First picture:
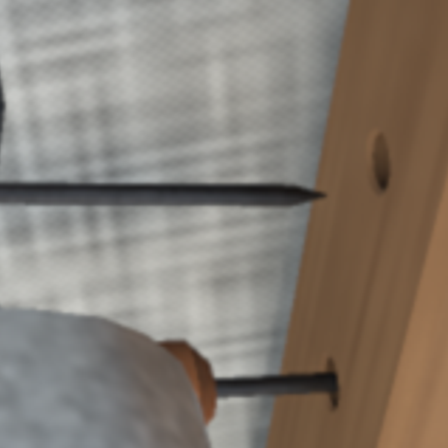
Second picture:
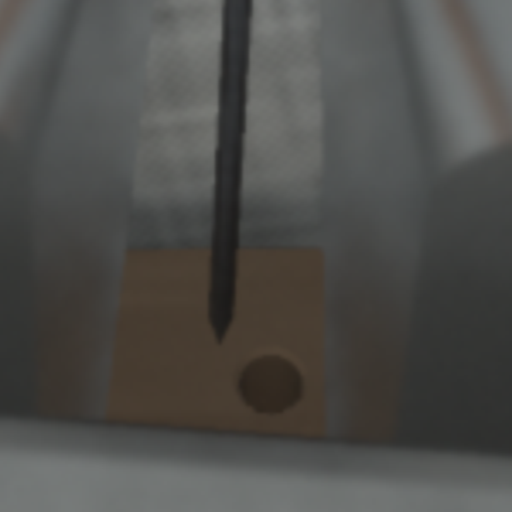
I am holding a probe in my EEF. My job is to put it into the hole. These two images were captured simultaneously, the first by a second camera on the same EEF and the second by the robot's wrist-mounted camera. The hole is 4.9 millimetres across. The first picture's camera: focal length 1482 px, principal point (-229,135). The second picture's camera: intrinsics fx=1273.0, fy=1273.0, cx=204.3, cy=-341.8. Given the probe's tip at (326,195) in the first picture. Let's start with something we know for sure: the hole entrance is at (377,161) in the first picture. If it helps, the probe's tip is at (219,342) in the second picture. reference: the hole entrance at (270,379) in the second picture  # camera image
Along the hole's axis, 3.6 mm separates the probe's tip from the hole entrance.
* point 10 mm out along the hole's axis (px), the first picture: (257,169)
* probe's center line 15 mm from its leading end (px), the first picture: (152,194)
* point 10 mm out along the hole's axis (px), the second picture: (265,284)
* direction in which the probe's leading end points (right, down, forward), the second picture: [-0.03, 0.92, 0.40]
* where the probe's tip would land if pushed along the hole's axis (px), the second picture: (222,375)
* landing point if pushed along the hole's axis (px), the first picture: (369,193)
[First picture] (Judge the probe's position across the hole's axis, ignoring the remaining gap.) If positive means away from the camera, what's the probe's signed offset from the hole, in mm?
+2.7 mm
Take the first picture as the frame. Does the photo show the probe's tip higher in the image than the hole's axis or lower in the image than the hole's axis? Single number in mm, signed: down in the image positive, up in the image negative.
2.6
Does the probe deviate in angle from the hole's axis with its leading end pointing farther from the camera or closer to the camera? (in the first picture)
farther
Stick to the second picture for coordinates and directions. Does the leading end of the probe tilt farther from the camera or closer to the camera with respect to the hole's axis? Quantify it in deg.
0°
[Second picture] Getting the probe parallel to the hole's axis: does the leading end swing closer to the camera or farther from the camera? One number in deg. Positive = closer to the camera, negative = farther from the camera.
0
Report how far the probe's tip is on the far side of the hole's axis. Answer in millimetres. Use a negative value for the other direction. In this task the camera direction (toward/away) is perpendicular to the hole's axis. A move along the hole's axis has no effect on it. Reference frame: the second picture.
0.6
